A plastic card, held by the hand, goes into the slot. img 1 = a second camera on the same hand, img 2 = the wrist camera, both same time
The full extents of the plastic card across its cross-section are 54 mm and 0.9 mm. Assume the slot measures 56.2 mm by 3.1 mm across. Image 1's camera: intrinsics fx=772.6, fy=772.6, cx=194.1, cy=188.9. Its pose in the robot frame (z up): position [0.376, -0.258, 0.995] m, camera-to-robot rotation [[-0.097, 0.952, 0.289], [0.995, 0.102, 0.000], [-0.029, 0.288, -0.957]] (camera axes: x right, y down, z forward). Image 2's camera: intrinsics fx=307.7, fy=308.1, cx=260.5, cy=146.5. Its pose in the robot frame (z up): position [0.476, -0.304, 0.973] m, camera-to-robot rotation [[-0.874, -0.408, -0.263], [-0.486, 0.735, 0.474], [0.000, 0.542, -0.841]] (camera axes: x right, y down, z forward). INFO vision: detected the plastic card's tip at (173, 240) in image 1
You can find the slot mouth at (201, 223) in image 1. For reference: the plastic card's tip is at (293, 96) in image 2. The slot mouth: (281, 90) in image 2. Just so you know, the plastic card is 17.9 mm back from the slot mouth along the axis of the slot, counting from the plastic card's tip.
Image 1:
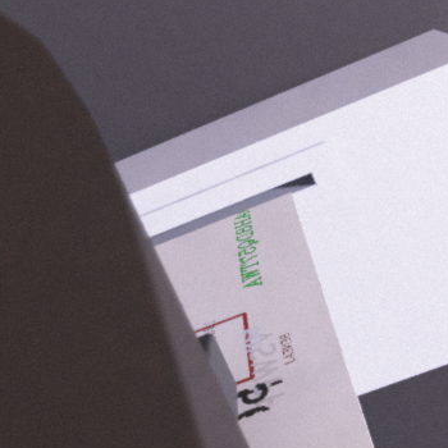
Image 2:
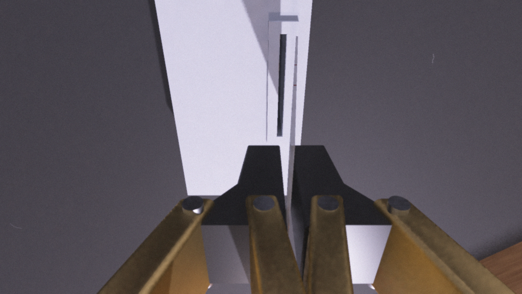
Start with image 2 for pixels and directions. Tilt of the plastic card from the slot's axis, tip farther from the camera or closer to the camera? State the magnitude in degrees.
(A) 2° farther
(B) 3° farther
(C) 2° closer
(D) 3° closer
A

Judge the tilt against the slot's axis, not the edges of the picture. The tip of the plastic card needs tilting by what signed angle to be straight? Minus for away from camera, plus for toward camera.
+2°
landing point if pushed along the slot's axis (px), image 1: (177, 213)
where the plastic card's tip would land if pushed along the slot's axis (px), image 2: (290, 82)
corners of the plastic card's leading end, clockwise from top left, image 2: (295, 39), (297, 39), (291, 143), (289, 143)
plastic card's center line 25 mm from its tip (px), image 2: (292, 121)
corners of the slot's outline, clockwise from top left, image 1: (92, 260), (311, 173), (315, 184), (97, 271)

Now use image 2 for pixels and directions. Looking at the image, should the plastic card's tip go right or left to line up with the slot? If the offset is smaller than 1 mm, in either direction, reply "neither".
left

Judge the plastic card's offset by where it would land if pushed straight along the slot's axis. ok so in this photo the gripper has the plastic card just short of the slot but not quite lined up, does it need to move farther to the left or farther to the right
farther to the left
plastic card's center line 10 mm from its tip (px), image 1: (172, 262)

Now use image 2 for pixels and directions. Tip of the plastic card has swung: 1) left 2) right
2

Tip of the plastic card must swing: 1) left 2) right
1
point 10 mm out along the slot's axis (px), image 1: (201, 238)
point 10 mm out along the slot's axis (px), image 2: (282, 97)

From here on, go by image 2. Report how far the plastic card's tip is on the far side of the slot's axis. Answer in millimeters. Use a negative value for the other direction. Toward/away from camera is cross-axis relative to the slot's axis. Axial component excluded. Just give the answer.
-3
